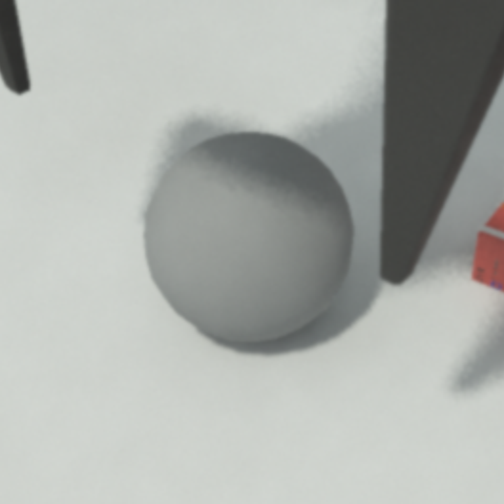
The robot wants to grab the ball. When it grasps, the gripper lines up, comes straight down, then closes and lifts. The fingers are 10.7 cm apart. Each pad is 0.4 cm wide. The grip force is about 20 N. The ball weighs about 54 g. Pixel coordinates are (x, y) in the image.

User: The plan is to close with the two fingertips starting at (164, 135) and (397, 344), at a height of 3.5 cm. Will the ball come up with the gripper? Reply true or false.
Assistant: true
